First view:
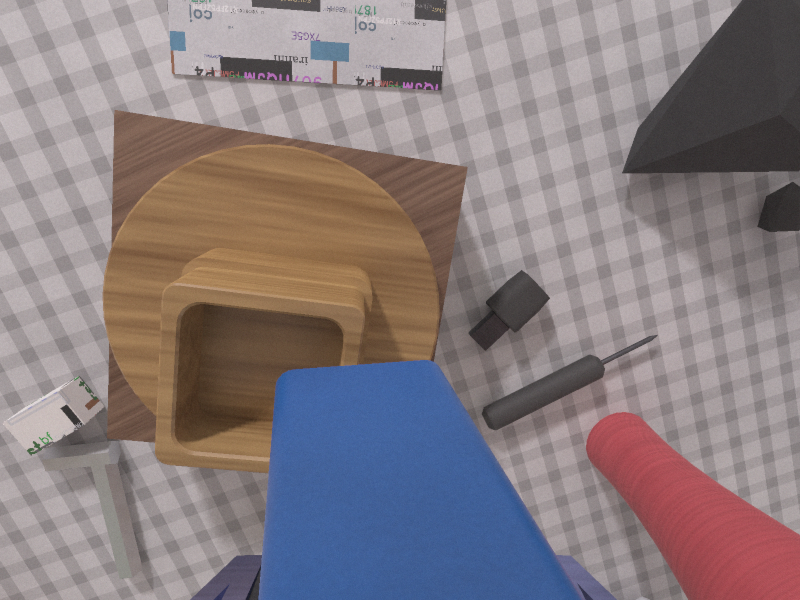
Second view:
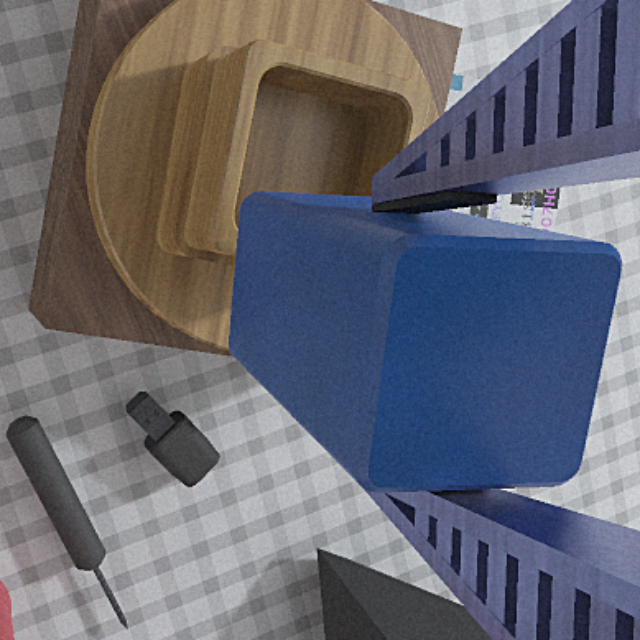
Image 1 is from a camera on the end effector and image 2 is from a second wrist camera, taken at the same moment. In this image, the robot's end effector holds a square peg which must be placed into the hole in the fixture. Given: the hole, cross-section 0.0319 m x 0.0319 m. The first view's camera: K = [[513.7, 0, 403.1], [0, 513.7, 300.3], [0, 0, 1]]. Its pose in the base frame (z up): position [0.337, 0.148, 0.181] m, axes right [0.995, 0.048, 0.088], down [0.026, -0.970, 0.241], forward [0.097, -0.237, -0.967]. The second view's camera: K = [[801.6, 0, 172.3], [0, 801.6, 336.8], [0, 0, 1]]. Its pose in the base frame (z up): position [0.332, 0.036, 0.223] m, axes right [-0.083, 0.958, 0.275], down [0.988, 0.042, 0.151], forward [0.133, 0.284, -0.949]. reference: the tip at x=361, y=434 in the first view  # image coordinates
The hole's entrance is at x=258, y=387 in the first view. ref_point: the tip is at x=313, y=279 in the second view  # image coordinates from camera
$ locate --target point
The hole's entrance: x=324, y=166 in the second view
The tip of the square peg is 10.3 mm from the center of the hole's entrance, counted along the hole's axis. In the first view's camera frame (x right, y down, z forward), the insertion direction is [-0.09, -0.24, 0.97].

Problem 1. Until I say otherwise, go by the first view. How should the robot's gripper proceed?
Tilt the square peg's back end 7° left and 2° to the near side, pivoting on its tip. Twist it 9° clockwise, as seen from its back end. Move the square peg 21.5 mm left and 1.1 mm to the near side. Then push it straight in.
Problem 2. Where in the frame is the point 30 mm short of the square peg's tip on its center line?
x=387, y=555
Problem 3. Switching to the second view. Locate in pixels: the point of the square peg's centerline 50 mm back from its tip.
x=466, y=357
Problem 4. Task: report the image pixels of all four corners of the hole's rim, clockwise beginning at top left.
x=264, y=60, x=414, y=100, x=380, y=263, x=231, y=234
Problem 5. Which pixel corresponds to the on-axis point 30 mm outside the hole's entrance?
x=413, y=156
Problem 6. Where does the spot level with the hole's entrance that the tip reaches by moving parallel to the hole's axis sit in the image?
x=289, y=274
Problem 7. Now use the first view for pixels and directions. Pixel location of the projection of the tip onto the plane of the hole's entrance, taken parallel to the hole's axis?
x=360, y=410
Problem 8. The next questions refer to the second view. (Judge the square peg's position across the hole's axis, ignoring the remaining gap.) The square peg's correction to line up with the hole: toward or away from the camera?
Away
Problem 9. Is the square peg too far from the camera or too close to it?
Too close to the camera, by 6.1 mm.
